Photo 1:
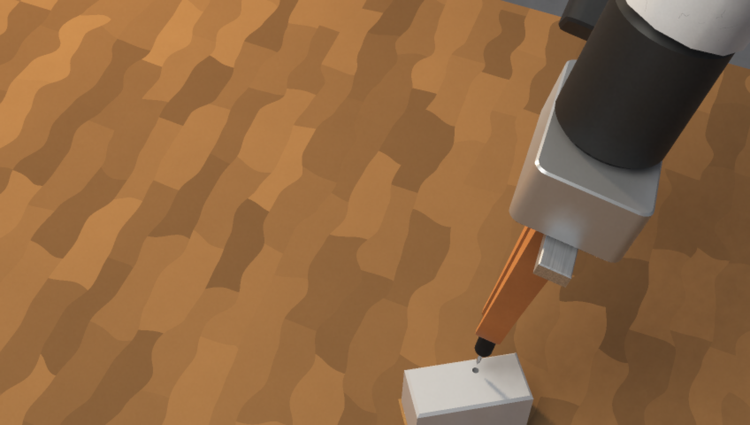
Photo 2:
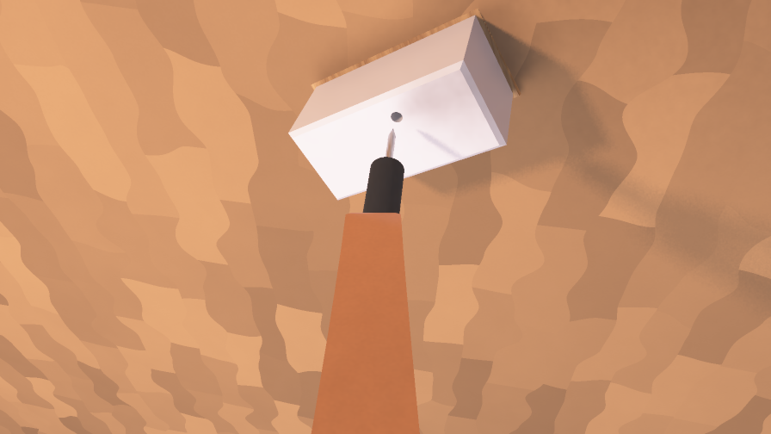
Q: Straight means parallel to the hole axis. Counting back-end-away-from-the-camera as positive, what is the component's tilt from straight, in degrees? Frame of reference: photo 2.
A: 4 degrees
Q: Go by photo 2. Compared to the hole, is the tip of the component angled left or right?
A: Left.
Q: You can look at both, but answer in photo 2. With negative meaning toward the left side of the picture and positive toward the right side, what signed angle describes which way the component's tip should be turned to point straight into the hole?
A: +8°
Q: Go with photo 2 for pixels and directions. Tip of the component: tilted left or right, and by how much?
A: Left by 8°
